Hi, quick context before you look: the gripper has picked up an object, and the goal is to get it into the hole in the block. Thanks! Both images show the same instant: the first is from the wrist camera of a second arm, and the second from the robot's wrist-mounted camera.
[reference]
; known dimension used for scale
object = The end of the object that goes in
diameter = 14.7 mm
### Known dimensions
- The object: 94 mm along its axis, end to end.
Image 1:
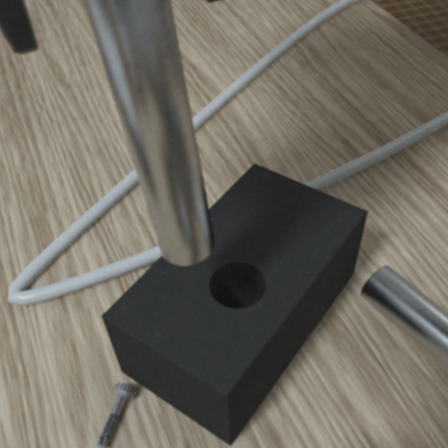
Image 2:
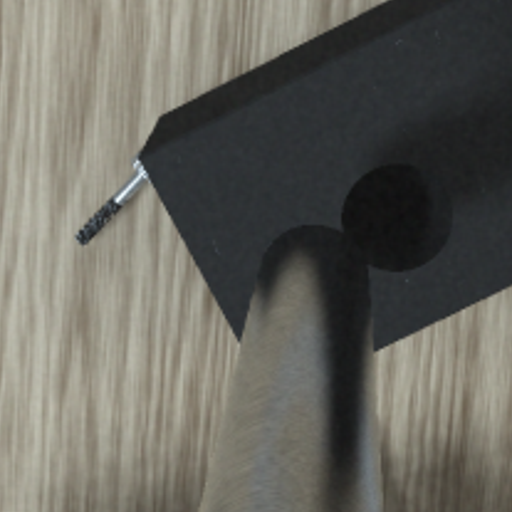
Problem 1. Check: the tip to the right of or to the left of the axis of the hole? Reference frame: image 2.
left

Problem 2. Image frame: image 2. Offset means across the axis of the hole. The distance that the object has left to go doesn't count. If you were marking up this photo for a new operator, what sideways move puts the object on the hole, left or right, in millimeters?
Right, 14 mm

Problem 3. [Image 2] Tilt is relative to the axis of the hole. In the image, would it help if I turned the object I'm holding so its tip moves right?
No

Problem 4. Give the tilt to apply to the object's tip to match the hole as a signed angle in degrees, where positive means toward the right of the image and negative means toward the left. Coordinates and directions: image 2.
-4°

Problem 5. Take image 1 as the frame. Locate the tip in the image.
[187, 243]

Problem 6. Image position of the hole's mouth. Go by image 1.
[237, 284]

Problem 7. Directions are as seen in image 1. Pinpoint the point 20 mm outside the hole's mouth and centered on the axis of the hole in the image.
[236, 241]

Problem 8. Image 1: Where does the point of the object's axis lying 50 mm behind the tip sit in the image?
[146, 79]

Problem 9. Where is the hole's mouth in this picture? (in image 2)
[397, 218]

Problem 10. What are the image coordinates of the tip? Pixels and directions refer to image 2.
[313, 277]

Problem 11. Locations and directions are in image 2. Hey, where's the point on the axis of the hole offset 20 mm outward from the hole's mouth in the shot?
[415, 259]

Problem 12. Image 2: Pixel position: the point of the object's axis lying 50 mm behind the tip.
[295, 481]

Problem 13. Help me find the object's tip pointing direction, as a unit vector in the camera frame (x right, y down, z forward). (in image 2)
[0.06, -0.16, 0.99]

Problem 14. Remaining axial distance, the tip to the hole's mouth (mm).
27 mm

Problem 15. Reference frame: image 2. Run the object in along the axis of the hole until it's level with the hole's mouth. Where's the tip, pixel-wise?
[306, 218]

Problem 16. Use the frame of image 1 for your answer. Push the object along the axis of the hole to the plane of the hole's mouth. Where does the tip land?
[195, 303]

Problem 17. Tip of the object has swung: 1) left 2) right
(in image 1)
2

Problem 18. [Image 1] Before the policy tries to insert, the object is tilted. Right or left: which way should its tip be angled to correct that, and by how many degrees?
Left, 4 degrees
